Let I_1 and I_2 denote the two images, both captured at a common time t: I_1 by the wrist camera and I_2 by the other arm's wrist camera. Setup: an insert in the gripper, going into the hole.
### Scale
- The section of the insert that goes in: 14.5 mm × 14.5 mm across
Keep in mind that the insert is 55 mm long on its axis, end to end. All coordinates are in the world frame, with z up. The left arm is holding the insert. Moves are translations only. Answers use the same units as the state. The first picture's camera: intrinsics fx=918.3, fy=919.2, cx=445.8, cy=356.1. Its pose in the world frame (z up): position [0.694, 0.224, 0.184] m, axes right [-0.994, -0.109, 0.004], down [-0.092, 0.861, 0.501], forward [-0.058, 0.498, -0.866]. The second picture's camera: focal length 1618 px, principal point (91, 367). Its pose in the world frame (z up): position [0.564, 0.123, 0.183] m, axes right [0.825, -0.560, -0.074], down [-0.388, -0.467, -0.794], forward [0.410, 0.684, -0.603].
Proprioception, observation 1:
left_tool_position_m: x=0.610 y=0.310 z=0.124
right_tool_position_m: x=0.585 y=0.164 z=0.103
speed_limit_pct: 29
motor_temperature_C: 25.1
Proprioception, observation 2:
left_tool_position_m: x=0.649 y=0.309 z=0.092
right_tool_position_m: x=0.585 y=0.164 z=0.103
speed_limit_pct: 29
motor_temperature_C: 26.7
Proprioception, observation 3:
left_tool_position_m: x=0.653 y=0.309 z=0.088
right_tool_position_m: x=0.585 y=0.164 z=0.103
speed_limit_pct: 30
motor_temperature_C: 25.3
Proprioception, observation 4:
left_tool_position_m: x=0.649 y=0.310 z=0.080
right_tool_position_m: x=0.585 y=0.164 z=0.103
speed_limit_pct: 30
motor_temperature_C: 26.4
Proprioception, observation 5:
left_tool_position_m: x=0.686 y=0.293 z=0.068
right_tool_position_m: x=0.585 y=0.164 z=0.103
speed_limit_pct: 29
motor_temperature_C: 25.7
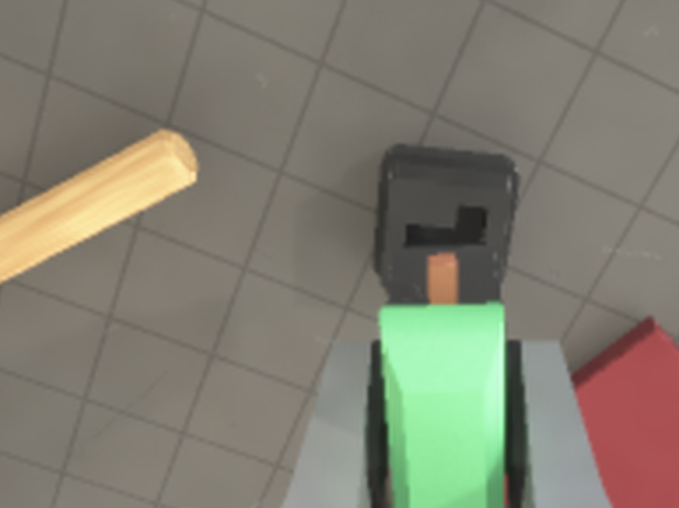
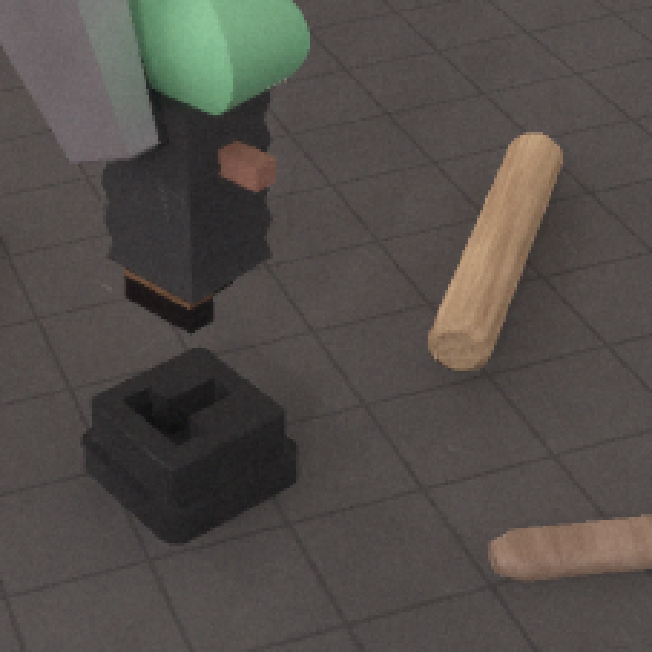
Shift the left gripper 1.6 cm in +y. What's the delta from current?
x=0.000 y=0.016 z=0.000
